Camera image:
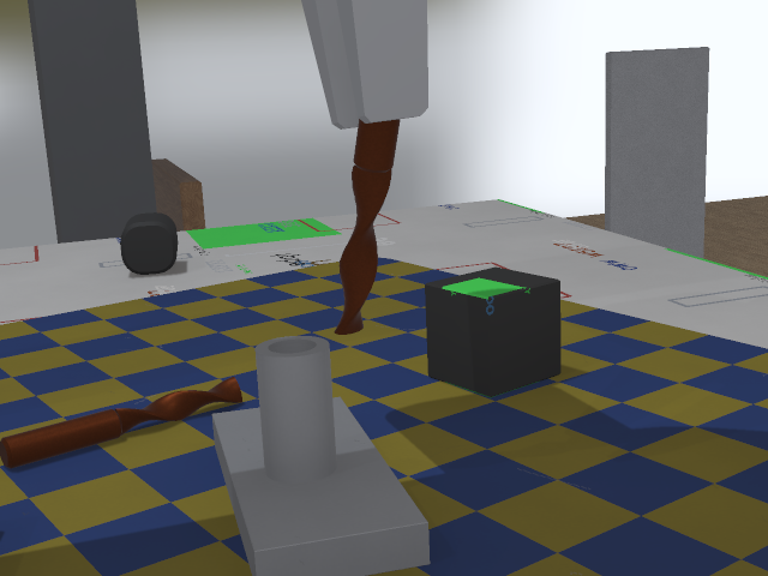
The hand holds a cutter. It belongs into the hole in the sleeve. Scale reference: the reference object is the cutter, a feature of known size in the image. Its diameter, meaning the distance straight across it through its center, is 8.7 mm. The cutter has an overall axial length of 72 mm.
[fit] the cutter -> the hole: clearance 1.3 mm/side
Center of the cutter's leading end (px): [349, 329]
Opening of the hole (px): [292, 346]
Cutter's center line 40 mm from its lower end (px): [372, 166]
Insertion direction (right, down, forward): [0.04, 0.97, 0.24]
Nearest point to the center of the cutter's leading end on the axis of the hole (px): [291, 335]
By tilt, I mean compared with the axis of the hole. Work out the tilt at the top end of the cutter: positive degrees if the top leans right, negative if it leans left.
+10°
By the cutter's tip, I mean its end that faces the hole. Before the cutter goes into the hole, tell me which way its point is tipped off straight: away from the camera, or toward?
Away
